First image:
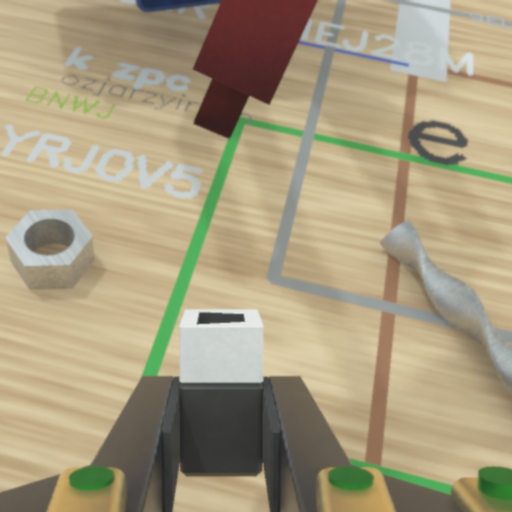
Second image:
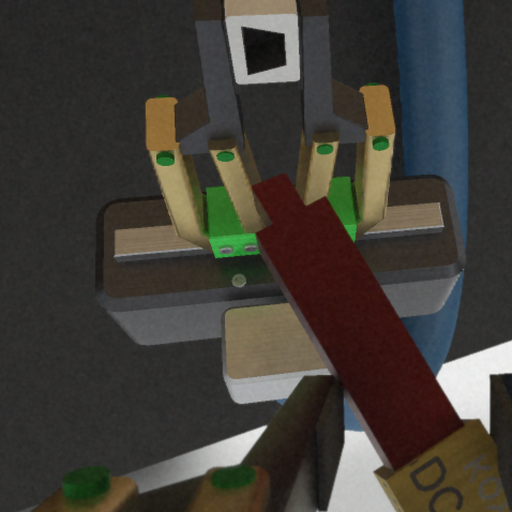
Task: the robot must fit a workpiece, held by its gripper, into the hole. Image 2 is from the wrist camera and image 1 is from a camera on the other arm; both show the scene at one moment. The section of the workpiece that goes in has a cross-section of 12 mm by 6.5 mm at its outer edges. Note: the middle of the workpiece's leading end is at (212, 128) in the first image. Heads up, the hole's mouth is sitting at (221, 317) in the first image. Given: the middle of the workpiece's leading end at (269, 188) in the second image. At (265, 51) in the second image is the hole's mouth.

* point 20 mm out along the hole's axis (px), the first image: (221, 197)
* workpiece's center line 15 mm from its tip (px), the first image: (250, 42)
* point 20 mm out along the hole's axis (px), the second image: (273, 137)
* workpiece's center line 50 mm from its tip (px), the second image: (420, 441)
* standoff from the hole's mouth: 0.0313 m
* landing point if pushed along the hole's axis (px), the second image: (256, 46)
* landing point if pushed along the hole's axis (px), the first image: (212, 316)
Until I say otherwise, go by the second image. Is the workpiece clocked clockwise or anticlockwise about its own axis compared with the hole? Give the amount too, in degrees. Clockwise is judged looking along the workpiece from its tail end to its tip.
anticlockwise, 2 degrees
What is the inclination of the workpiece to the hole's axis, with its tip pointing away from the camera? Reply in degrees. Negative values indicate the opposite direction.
-12
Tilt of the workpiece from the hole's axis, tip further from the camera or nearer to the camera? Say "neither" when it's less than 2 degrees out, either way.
nearer
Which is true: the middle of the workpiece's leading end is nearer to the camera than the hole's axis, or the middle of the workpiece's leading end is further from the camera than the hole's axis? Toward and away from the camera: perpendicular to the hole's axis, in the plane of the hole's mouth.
nearer
